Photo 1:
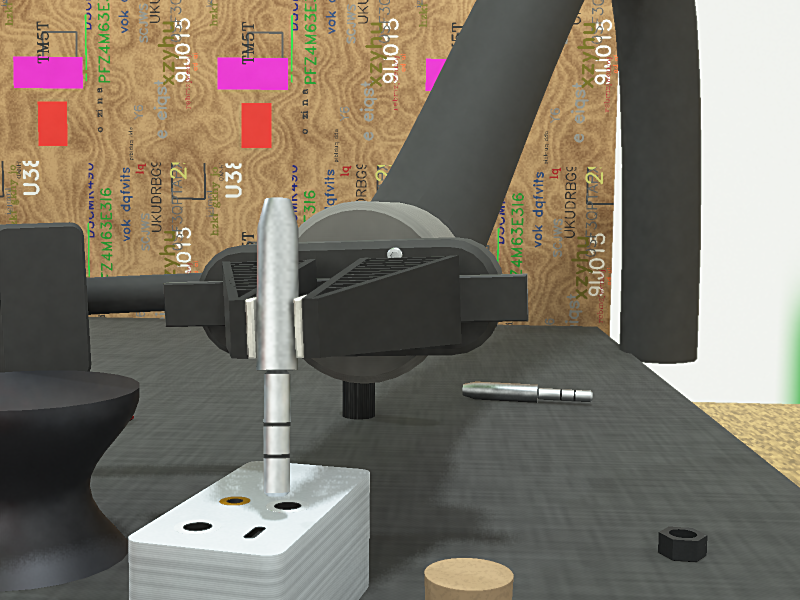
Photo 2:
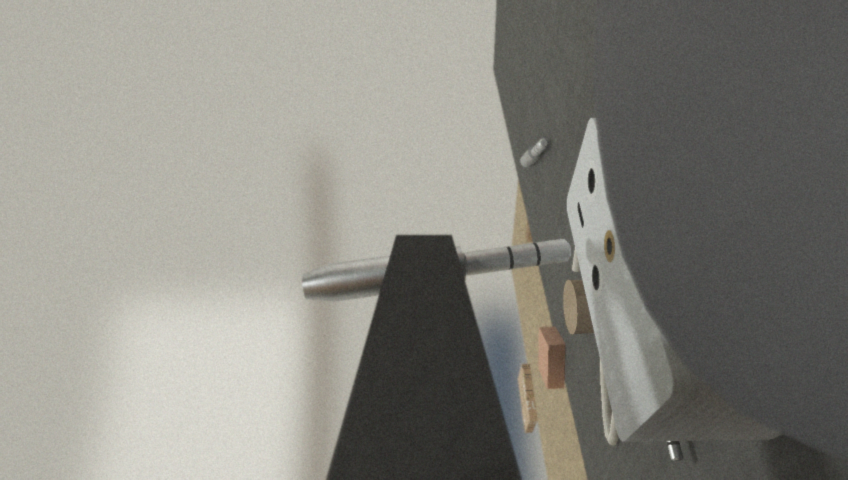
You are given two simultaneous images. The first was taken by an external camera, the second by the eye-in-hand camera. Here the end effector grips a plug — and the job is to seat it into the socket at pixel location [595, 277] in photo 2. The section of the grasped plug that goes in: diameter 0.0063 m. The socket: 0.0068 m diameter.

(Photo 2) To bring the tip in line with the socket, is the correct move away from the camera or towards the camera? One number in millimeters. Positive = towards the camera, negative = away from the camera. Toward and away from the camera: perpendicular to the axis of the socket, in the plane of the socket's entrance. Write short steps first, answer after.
Photo 2: tip at (567, 249), socket at (595, 277)
Photo 1: tip at (276, 495), socket at (287, 506)
Let g be the gap along the axis, d the offset away from photo 2's camera, and s the offset downward in photo 2
s ≈ -7.7 mm
In photo 2 it looks 6.9 mm out along the axis: 0.96 g + 0.29 d + 0.01 s = 6.9
In photo 1 it looks -2.6 mm across the axis (right is positive): 0.59 d + 0.81 s = -2.6
Solving: g = 5.4 mm, d = 6.2 mm
So: 6.2

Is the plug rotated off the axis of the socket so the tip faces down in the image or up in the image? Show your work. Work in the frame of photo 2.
Tip at (567, 249)
50 mm back along its center line: (387, 274)
If it were straight, that would be at (387, 255)
The difference has a component of 19.9 px down in the image
At about 3.68 px/mm, that's 19.9 / 3.68 = 5.4 mm
Its tail end leans asin(5.4 / 50) = 6° that way, so its tip points up in the image
So: Up

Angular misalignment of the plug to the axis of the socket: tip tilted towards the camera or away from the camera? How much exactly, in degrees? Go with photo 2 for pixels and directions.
Away, 9 degrees

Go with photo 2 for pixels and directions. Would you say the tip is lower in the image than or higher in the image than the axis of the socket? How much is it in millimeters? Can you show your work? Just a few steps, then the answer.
Tip at (567, 249), socket at (595, 277)
Gap along the axis ≈ 5.4 mm
Pushed straight in, it lands at (587, 249)
Its miss has a component of 28.7 px up in the image
Scale that way ≈ 3.73 px/mm
Offset = 28.7 / 3.73 = 7.7 mm
So: Higher, 7.7 mm

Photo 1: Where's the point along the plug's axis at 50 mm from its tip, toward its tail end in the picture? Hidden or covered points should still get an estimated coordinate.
(277, 287)

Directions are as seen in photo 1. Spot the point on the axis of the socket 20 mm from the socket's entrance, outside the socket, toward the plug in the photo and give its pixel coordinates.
(288, 427)

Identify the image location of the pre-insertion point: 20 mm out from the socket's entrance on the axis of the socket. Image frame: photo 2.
(519, 279)

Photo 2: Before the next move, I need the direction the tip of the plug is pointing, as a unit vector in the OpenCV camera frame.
[0.98, -0.13, 0.12]

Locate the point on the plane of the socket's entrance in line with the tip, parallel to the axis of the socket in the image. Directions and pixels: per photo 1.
(276, 517)
